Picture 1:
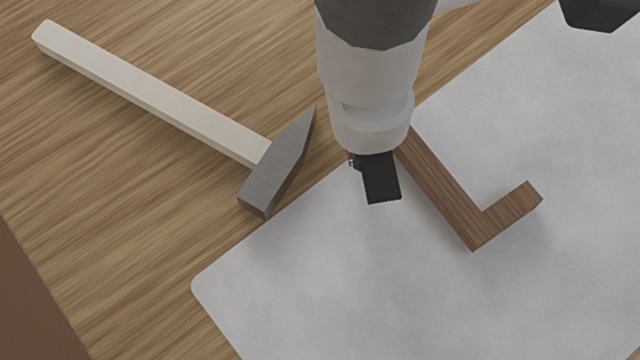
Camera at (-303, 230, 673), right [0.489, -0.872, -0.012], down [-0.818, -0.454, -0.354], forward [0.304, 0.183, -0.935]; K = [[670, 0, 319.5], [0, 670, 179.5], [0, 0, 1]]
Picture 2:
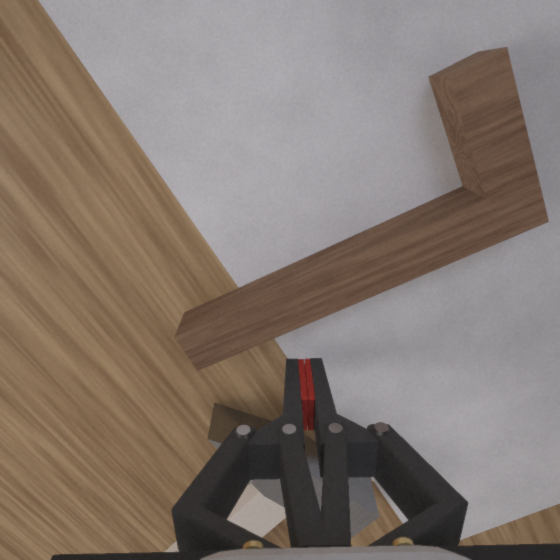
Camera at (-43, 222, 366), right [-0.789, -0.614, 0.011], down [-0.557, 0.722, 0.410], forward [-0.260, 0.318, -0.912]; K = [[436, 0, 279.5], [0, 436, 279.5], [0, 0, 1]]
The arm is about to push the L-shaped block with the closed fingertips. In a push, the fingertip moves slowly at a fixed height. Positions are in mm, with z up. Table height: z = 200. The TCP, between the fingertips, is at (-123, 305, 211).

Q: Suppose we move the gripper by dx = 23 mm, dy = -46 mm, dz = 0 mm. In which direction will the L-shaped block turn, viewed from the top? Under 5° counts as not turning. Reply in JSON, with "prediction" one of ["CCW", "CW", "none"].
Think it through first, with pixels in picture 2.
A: The push goes from (303, 373) to (332, 264).
In picture 2, it goes mostly up.
The center of mass is at (375, 241).
The push's line passes left of the center of mass.
Pushing up, left of the center of mass, turns it clockwise.
Answer: {"prediction": "CW"}

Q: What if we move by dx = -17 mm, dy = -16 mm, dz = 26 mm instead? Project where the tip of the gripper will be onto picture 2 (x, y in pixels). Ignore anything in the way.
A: (370, 410)
